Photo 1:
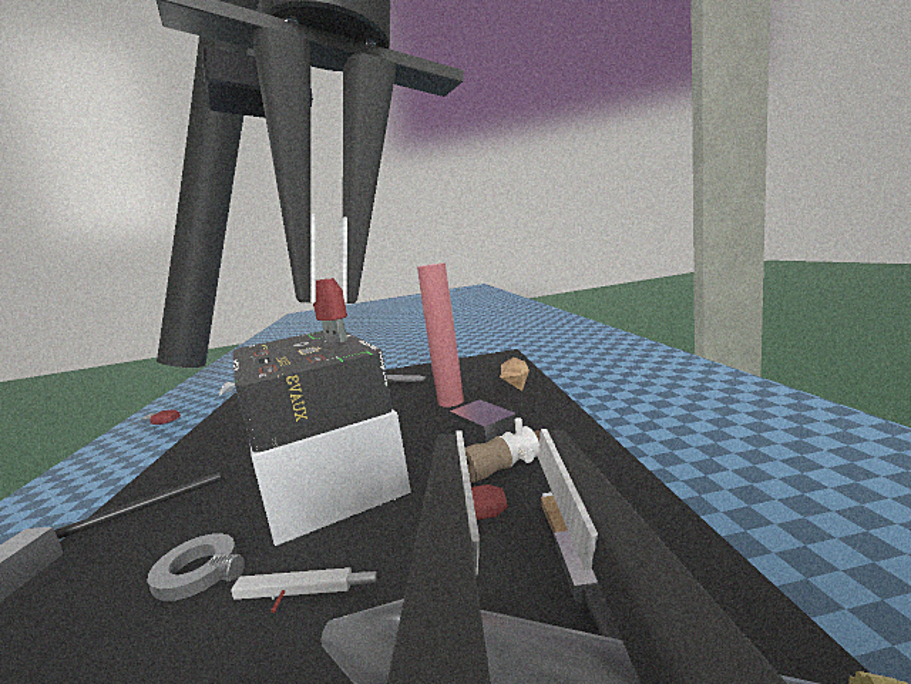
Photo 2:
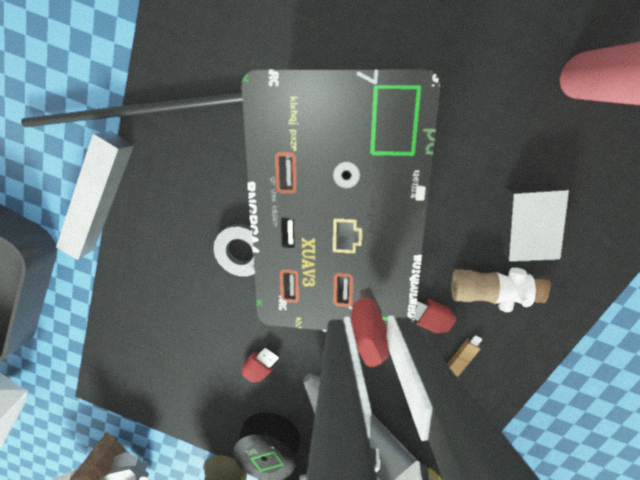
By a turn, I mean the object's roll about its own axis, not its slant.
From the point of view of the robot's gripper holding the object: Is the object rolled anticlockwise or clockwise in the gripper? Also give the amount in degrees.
anticlockwise, 26°

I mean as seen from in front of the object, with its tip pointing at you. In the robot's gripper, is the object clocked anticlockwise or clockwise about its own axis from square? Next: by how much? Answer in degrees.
clockwise, 26°

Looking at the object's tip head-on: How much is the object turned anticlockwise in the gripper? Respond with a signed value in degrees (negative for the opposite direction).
-26

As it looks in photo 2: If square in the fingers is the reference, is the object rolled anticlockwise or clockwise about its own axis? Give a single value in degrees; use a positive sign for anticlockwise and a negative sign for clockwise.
26
